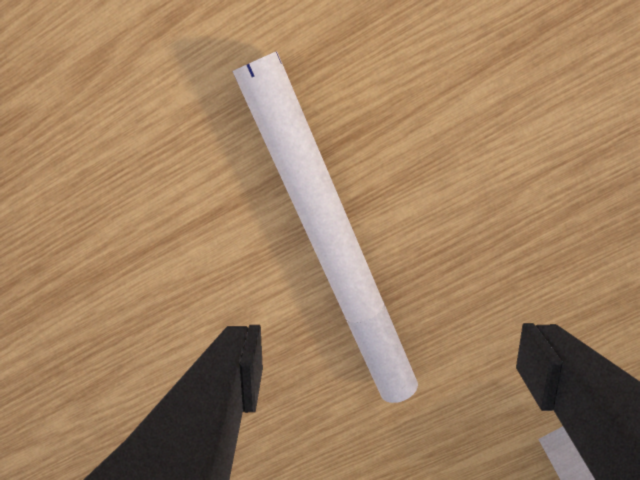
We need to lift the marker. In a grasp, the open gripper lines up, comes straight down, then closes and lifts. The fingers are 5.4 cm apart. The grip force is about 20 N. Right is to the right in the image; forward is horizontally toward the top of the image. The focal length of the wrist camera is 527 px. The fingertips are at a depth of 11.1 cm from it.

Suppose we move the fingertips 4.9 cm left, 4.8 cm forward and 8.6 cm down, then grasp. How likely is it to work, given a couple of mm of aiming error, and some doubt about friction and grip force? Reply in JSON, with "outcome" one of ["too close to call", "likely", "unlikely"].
{"outcome": "unlikely"}

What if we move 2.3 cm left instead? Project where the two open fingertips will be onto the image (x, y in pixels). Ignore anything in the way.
(153, 347) and (410, 345)

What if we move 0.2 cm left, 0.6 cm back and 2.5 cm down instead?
(265, 311) and (473, 310)

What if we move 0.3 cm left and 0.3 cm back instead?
(248, 358) and (502, 357)

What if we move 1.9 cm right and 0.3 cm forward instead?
(352, 332) and (611, 330)

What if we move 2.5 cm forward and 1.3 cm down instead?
(263, 216) and (513, 215)

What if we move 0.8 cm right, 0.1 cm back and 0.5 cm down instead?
(302, 337) and (547, 336)

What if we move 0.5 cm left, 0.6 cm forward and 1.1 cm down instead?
(244, 297) and (483, 296)

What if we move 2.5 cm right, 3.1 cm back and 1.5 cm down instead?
(368, 417) and (576, 416)
